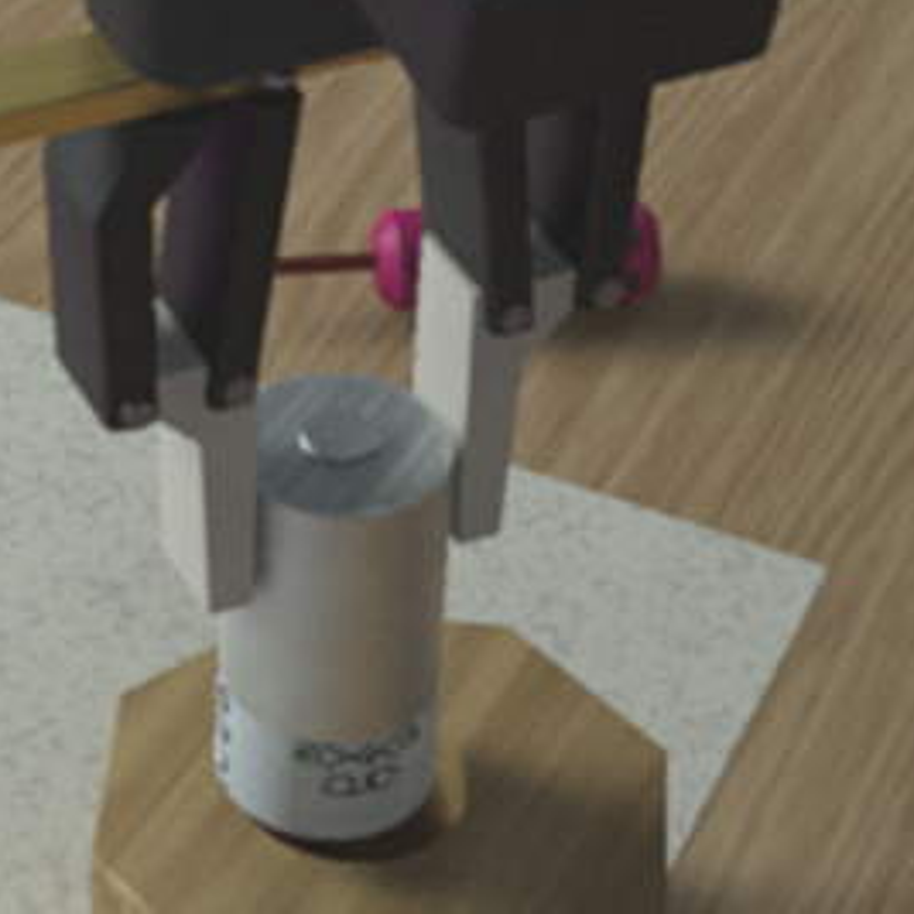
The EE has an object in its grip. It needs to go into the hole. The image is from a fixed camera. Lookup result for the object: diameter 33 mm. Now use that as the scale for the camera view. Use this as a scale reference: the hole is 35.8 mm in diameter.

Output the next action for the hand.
Move the object 4 mm right and 4 mm away from the camera. Then guide it straight in.
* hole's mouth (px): (349, 777)
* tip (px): (324, 761)
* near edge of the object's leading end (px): (320, 840)
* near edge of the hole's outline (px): (346, 862)
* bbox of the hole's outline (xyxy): [233, 697, 467, 862]
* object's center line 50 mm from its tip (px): (336, 501)
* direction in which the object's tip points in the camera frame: [0.01, 0.88, 0.47]
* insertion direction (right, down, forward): [0.01, 0.88, 0.47]
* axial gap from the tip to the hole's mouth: 7 mm
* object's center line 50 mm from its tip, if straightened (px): (336, 501)
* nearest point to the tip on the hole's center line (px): (351, 744)
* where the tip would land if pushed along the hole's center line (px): (323, 794)
